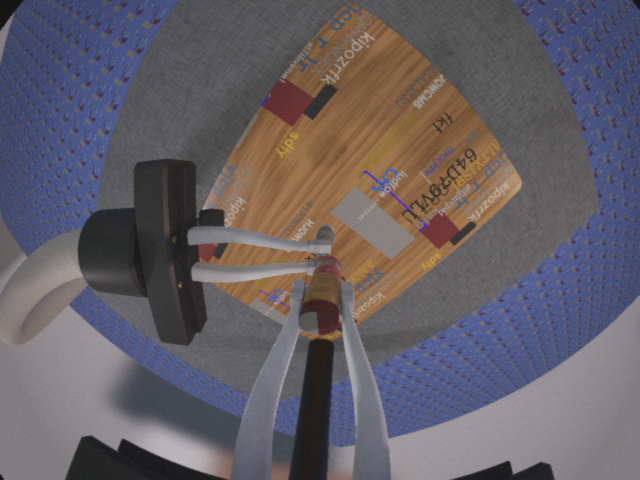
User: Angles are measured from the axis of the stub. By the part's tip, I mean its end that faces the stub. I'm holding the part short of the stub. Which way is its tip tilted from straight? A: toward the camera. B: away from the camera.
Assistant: A
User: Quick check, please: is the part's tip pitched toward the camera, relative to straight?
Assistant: Yes
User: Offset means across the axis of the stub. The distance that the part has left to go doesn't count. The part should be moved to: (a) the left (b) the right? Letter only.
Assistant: a
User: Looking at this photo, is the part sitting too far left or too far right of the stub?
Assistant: It's sitting too far right.
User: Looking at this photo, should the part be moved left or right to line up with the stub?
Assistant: It should be moved left.
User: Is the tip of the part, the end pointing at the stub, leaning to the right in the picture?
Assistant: Yes
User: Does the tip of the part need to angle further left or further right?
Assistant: Further left
